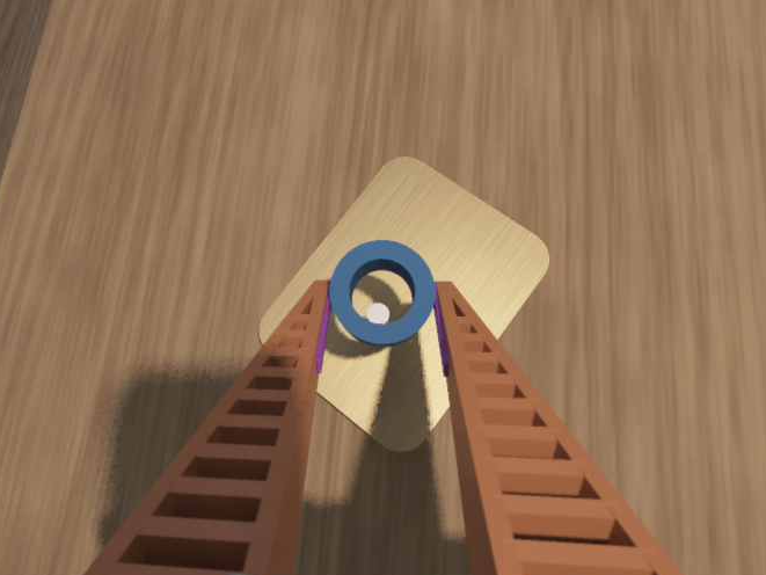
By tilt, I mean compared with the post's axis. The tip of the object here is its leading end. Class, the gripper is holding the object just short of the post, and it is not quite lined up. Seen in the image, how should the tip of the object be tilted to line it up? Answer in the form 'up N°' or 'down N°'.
down 4.0°
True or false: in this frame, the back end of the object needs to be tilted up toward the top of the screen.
True
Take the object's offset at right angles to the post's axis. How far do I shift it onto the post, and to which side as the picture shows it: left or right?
1.3 mm to the left
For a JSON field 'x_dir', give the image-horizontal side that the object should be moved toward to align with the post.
left
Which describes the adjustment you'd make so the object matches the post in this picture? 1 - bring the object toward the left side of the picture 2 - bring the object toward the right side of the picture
1
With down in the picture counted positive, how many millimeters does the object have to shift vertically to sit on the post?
4.1 mm
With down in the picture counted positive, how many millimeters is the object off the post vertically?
-4.1 mm
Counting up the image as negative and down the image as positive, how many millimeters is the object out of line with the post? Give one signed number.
-4.1 mm
